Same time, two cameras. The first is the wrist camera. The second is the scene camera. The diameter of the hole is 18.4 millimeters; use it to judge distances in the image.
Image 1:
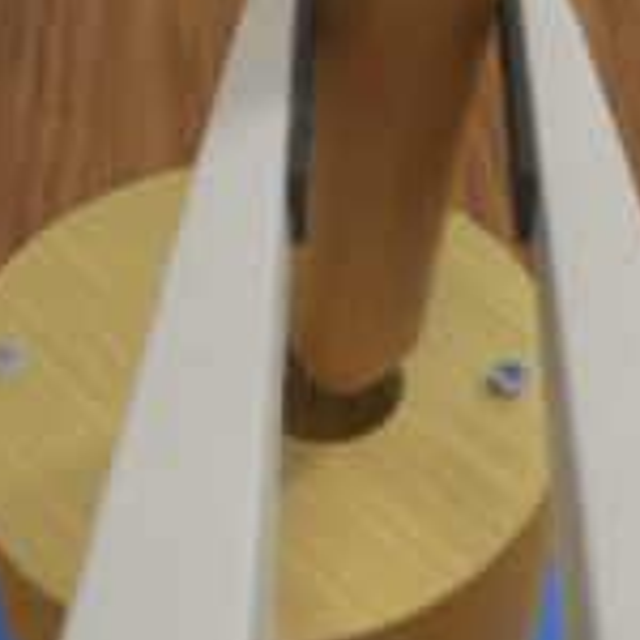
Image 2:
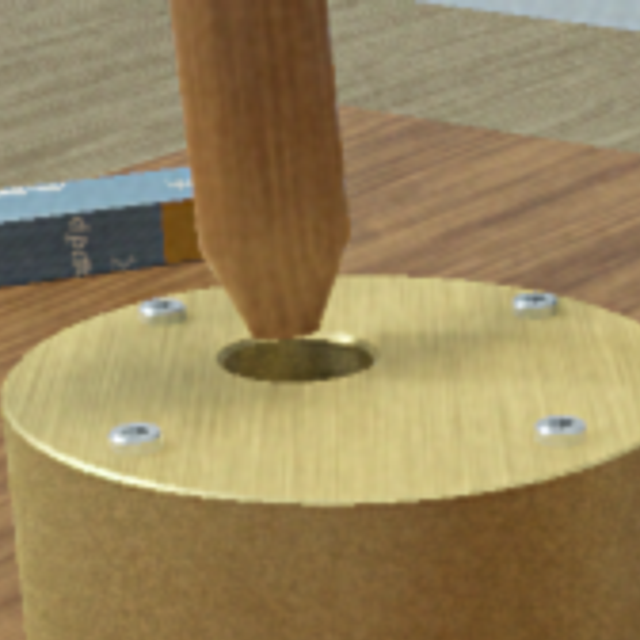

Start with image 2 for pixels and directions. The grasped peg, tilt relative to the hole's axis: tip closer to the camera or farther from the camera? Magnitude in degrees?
Closer, 6.3°
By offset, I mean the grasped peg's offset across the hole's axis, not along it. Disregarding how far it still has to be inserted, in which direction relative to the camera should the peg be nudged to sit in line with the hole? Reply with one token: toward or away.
toward
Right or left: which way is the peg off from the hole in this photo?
It's off to the left.
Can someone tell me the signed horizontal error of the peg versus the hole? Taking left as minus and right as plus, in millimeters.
-1.4 mm
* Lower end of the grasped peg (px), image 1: (341, 368)
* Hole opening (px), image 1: (327, 383)
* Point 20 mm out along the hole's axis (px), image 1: (323, 279)
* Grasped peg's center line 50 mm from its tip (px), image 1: (391, 83)
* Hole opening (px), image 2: (298, 356)
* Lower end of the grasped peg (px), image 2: (285, 332)
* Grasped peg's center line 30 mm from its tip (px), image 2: (256, 72)
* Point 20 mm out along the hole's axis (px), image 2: (290, 189)
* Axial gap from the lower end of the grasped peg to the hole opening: 2.7 mm
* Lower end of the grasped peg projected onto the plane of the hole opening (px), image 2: (286, 353)
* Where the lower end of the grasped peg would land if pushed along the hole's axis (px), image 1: (341, 381)
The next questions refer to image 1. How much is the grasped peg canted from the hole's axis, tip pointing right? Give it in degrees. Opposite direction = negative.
-7.0
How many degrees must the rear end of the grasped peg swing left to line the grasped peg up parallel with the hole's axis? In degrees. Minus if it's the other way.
+7.0
